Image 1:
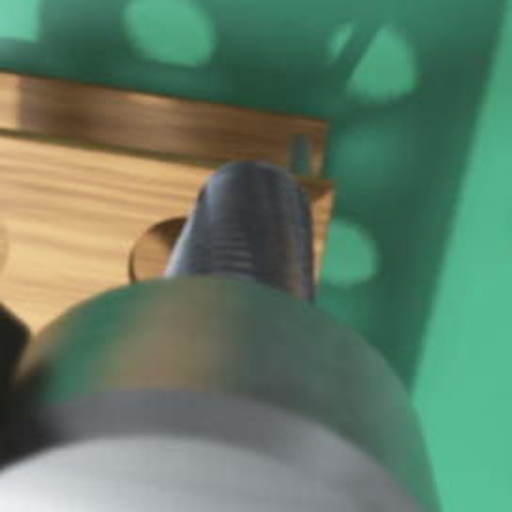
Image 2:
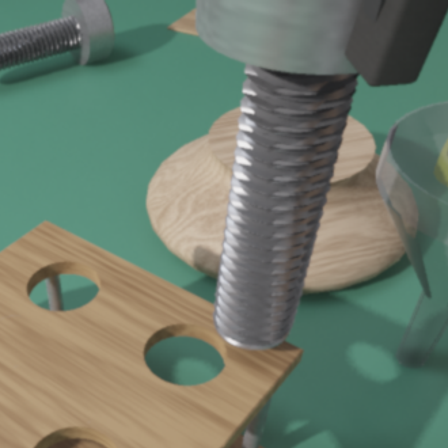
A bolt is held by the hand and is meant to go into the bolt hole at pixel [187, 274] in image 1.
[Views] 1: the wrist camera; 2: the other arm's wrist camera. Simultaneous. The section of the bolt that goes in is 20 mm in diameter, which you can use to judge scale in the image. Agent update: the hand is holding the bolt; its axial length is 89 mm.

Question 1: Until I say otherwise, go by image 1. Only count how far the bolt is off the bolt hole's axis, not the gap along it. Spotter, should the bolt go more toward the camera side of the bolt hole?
No

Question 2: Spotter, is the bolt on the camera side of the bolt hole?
Yes

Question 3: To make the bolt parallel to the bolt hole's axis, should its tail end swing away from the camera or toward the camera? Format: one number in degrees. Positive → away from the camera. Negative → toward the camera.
0

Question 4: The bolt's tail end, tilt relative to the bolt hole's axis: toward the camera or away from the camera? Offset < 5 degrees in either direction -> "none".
none

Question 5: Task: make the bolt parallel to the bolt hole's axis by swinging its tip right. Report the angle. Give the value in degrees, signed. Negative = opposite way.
0

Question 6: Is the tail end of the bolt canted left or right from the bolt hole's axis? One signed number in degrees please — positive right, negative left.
0
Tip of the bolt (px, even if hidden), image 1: (253, 216)
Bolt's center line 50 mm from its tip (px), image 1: (225, 364)
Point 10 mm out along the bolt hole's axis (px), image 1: (179, 297)
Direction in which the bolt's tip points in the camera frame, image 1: [0.05, -0.38, 0.92]
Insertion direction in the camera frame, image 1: [0.05, -0.38, 0.92]
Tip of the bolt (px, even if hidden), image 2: (251, 323)
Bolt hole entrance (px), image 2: (185, 353)
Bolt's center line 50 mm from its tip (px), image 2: (288, 139)
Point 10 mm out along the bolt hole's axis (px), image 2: (187, 326)
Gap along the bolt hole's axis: 5.6 mm
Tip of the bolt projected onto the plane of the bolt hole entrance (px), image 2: (248, 338)
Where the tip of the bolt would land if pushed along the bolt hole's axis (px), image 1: (255, 206)
